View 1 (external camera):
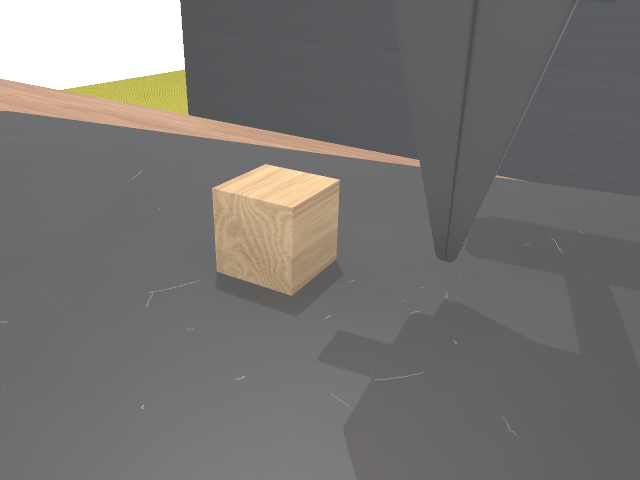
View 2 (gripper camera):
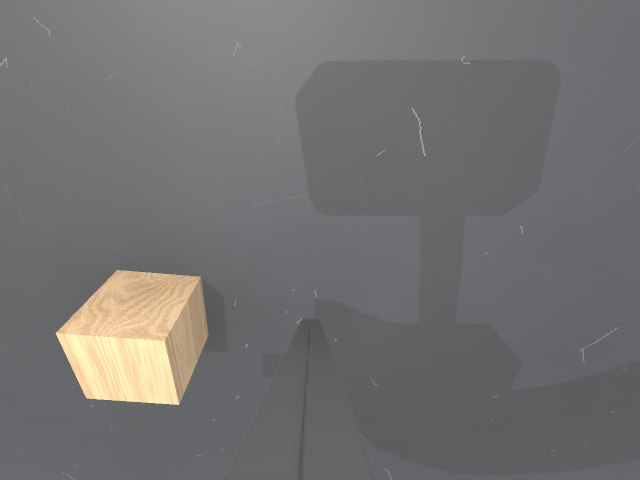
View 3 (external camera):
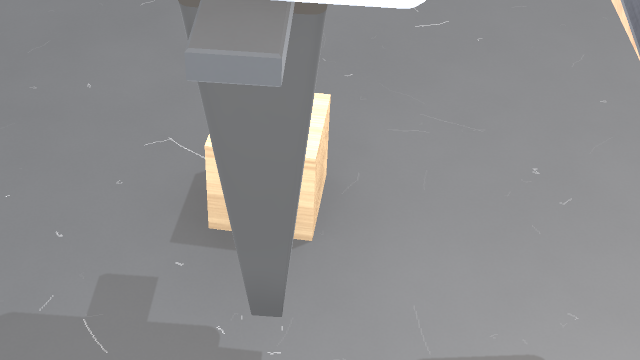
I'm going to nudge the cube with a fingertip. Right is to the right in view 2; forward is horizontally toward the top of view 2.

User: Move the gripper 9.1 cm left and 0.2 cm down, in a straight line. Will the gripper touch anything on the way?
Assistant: Yes

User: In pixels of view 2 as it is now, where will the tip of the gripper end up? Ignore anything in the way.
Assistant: [70, 315]
